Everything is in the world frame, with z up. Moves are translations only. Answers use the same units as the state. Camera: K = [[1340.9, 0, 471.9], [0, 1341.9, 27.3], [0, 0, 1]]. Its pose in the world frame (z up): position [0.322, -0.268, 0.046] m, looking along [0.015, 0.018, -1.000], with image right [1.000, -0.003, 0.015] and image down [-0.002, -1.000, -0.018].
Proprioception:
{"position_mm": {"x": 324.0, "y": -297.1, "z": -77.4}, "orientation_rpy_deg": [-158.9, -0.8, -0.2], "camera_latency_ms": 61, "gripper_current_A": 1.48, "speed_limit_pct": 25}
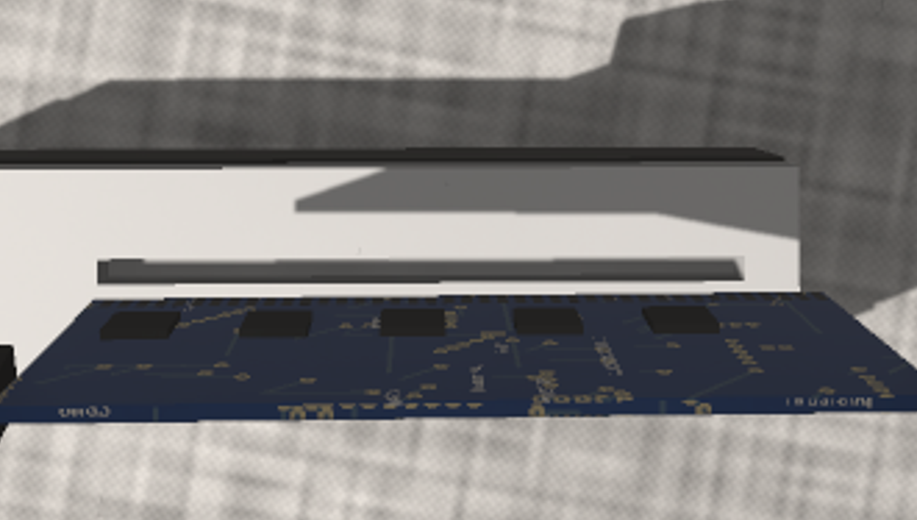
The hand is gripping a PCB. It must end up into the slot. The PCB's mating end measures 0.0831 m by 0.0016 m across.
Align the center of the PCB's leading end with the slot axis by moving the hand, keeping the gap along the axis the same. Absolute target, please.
{"x": 318.9, "y": -297.1, "z": -77.4}
